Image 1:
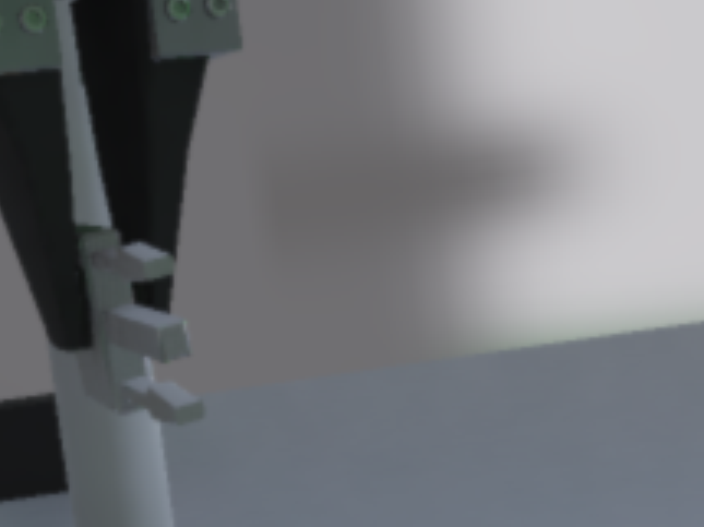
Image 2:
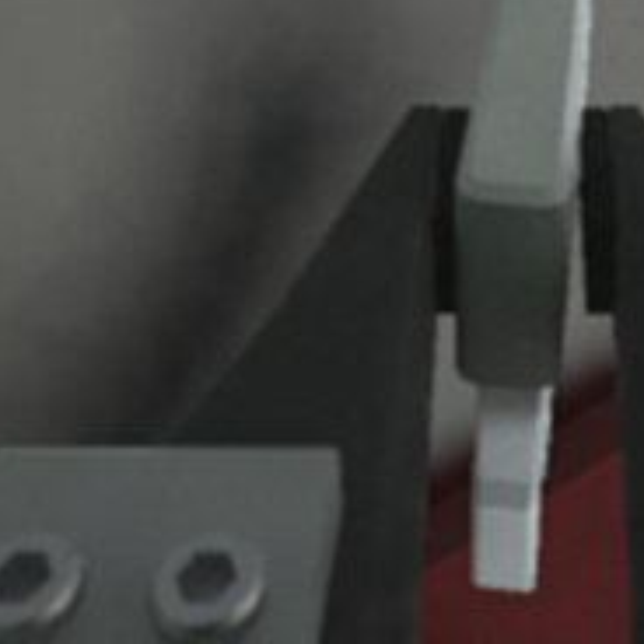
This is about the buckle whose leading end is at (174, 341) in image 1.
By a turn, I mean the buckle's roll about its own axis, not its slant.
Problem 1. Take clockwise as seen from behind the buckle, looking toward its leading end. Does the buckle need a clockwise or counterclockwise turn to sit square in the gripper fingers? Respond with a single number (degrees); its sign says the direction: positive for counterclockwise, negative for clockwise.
+5.5
